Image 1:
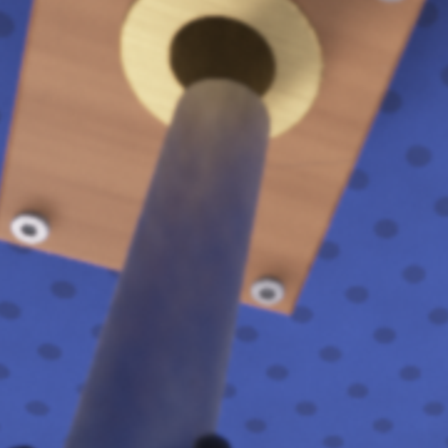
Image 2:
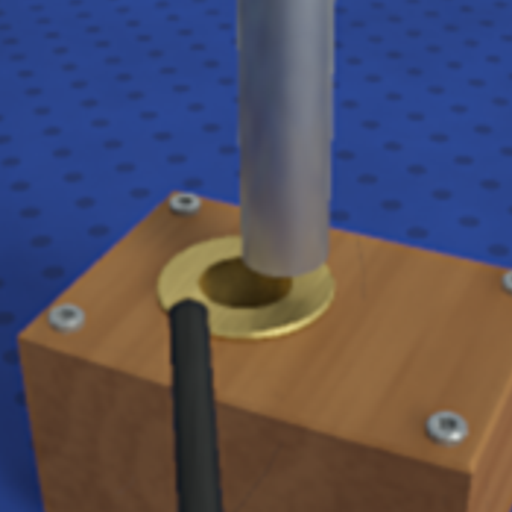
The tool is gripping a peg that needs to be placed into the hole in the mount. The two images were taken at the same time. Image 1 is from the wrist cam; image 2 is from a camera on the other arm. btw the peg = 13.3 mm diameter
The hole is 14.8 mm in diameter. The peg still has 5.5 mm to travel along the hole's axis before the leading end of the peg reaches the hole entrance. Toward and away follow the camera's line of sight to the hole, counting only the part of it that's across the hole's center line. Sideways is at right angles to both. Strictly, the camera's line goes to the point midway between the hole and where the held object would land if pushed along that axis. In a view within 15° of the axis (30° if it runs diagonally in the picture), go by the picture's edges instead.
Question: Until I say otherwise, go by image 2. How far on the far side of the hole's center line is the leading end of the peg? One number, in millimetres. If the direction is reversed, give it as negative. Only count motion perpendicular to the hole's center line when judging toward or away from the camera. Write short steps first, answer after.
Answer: Image 2: tip at [284, 252], hole at [245, 281]
Image 1: tip at [223, 121], hole at [222, 63]
Let g be the gap along the axis, d the offset away from image 2's camera, and s the offset to the right in image 2
s ≈ 6.0 mm
In image 2 it looks 4.3 mm out along the axis: 0.83 g + 0.56 d - 0.01 s = 4.3
In image 1 it looks 2.1 mm across the axis (right is positive): 0.91 d + 0.4 s = 2.1
Solving: g = 5.5 mm, d = -0.3 mm
Answer: -0.3
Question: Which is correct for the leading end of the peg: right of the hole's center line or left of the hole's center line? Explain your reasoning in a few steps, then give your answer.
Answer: Tip at [284, 252], hole at [245, 281]
Gap along the axis ≈ 5.5 mm
Pushed straight in, it lands at [284, 283]
Its miss has a component of 39.1 px right
Scale that way ≈ 6.47 px/mm
Offset = 39.1 / 6.47 = 6.0 mm
Answer: Right
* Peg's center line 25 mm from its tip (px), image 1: [195, 230]
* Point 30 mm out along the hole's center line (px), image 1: [188, 186]
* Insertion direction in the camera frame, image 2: [0.00, 0.89, 0.45]
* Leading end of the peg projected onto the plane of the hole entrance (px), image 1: [228, 100]
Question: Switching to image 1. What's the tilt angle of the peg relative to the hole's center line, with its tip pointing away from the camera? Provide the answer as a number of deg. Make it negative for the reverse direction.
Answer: 0
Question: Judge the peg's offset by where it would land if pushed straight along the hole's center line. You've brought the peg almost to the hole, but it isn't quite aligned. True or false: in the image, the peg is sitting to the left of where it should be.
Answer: False
